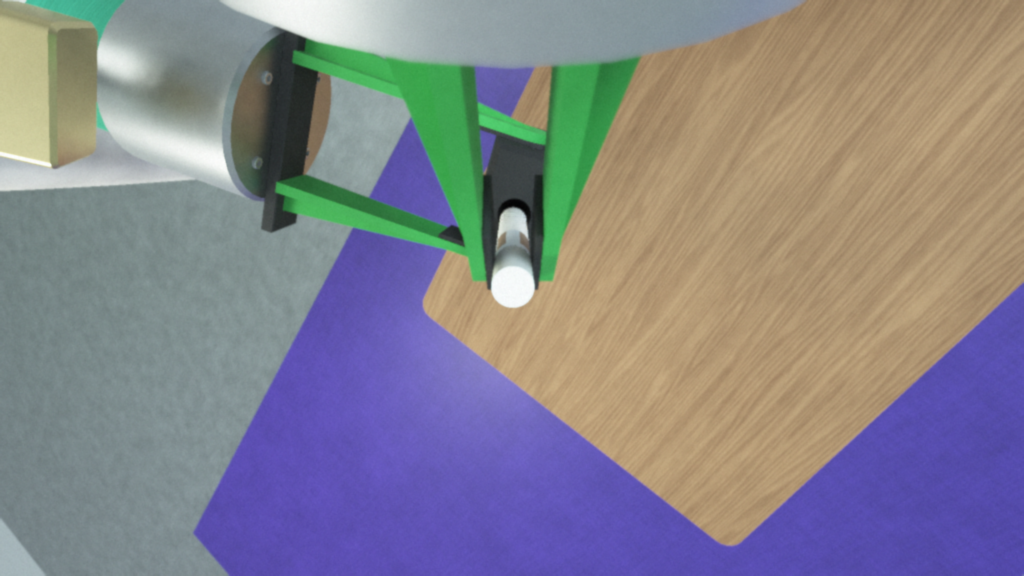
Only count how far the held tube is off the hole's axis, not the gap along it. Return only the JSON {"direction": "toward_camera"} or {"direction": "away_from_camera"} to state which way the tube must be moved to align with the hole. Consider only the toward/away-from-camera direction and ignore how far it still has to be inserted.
{"direction": "toward_camera"}
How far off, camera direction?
1.8 mm too far from the camera.
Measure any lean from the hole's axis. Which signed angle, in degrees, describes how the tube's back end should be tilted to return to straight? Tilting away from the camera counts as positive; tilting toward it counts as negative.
+6°
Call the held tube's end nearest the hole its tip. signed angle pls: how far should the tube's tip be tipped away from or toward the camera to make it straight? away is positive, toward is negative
-6°
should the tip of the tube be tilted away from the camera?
no
